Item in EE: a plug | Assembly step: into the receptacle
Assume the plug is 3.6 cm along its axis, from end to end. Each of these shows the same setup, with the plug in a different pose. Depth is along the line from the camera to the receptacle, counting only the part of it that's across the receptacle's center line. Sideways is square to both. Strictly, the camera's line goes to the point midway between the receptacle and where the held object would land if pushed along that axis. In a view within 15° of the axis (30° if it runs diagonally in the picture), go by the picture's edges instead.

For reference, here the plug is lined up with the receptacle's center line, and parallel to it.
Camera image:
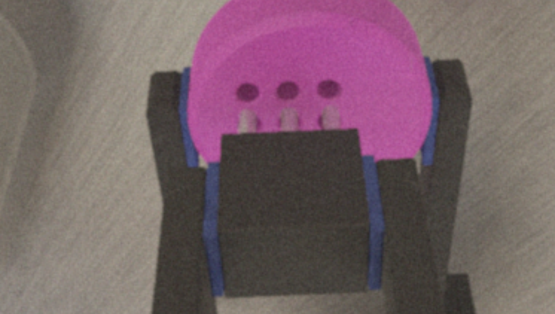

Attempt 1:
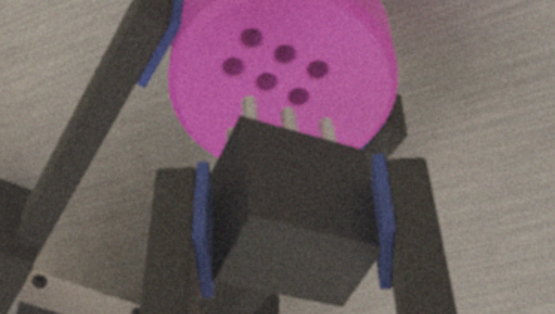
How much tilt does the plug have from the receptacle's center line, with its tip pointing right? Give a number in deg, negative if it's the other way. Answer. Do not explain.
-3.7
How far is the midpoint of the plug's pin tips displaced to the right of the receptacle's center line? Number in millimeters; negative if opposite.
0.3
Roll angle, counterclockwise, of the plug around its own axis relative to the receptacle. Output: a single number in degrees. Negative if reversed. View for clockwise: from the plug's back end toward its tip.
6.5

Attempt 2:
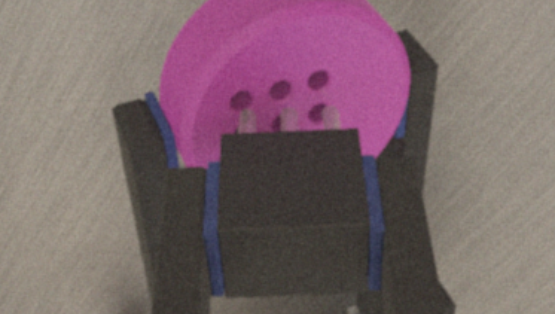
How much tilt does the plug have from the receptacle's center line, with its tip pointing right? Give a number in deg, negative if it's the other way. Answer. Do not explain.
18.8
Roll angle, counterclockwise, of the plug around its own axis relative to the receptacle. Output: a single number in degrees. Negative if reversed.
0.0

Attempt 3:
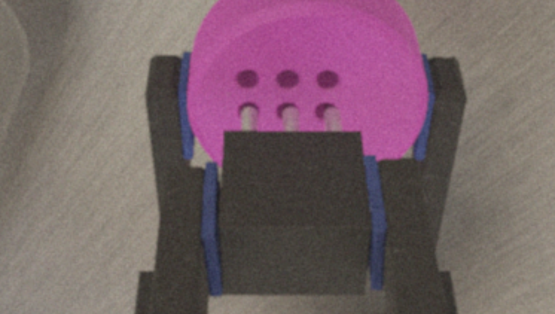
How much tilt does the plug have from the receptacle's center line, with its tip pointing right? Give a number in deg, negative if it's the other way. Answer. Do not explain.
0.0
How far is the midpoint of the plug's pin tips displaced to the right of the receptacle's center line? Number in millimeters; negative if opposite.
0.4
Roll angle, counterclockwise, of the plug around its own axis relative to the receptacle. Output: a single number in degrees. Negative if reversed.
0.0

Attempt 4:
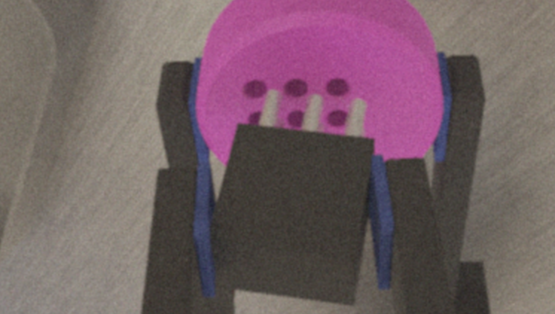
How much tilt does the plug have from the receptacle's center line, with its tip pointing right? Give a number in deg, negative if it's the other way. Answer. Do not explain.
9.0
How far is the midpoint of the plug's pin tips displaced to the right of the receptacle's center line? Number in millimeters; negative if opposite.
3.8
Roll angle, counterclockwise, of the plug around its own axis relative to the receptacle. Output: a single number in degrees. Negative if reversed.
-0.7

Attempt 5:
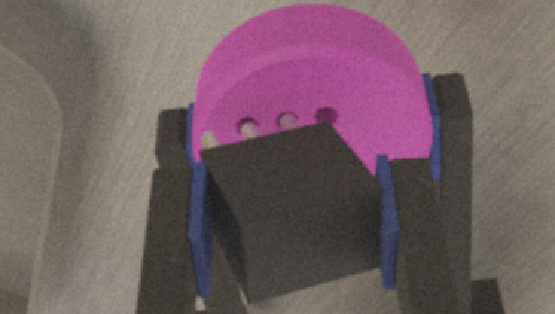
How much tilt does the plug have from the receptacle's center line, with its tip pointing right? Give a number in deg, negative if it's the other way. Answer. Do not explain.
-18.3
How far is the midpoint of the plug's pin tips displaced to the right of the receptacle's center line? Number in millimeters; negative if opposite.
-7.9
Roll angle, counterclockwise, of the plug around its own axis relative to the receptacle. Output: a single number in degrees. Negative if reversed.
-5.9

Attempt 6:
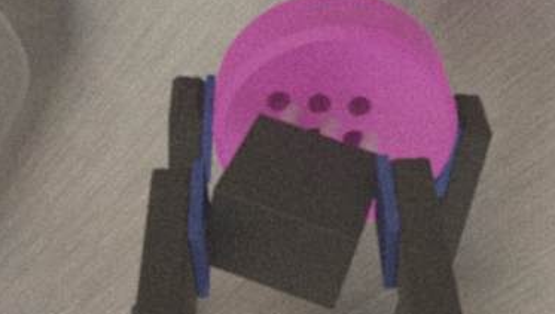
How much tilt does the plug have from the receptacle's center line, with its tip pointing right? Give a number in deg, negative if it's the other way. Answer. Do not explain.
17.6
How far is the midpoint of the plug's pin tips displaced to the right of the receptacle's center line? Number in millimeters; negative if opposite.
1.7
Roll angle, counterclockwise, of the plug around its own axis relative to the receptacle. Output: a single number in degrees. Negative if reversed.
-6.4

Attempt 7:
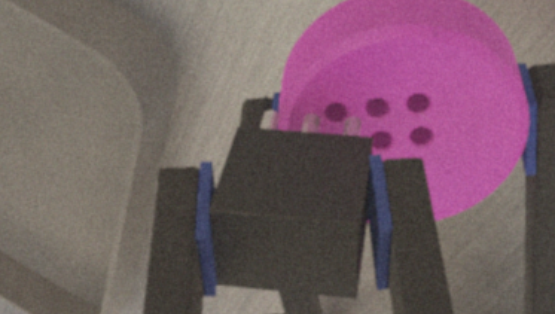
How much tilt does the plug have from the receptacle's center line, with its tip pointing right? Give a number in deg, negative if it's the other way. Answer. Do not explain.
6.0
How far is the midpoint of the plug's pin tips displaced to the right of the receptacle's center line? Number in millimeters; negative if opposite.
-13.2
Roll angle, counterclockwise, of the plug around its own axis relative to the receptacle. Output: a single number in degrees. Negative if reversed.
-9.0
